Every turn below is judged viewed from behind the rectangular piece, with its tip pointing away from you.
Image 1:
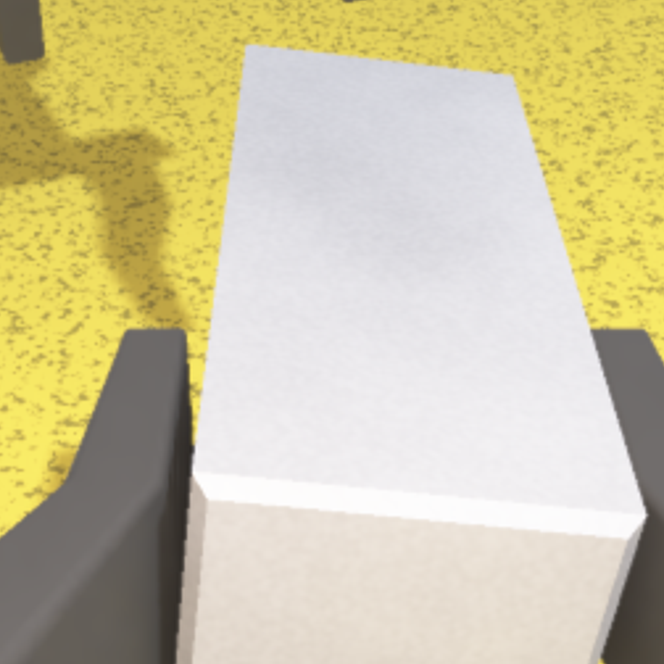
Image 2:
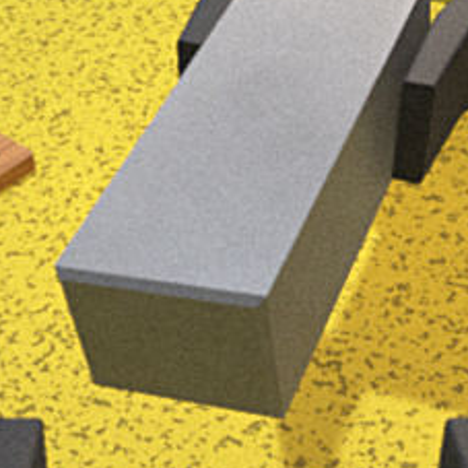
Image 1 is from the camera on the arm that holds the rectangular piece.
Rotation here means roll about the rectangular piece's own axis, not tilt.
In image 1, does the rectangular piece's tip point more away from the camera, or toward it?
Away
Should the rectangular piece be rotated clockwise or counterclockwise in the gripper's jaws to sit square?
Counterclockwise
